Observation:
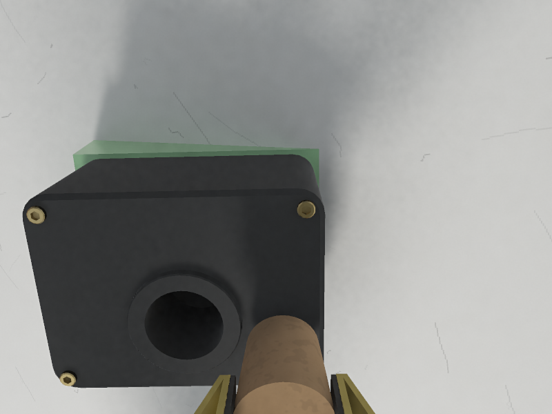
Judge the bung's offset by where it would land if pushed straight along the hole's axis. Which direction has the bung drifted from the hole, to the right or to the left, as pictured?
It has drifted to the right.
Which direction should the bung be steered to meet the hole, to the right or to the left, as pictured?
It should be steered to the left.
